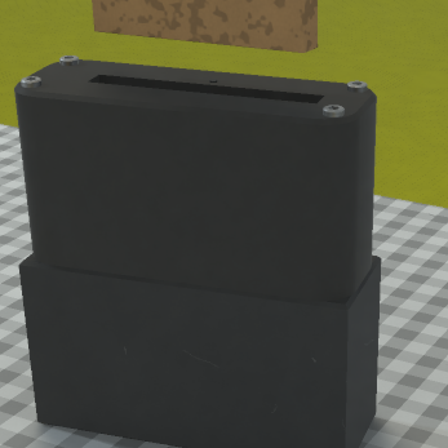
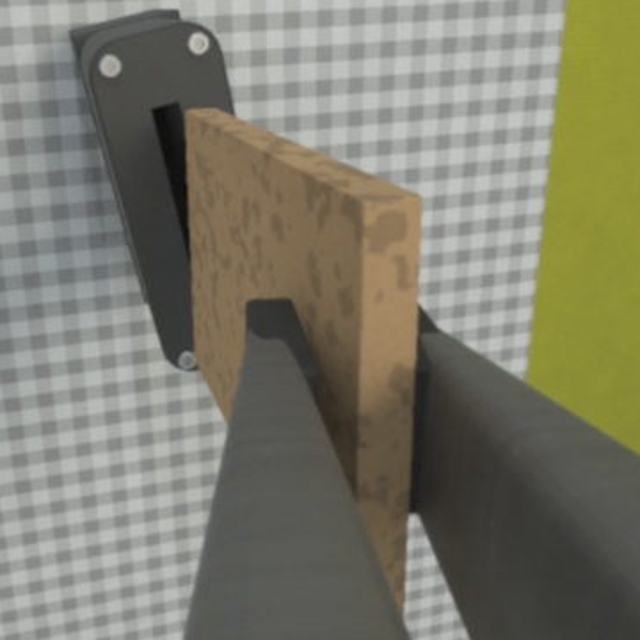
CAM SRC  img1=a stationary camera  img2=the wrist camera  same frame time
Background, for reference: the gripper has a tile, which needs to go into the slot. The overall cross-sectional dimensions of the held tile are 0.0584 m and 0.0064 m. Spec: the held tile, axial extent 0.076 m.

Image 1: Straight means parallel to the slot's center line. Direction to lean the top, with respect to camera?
Toward the camera.
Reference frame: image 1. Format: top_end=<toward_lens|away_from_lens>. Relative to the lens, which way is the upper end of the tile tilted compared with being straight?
top_end=away_from_lens
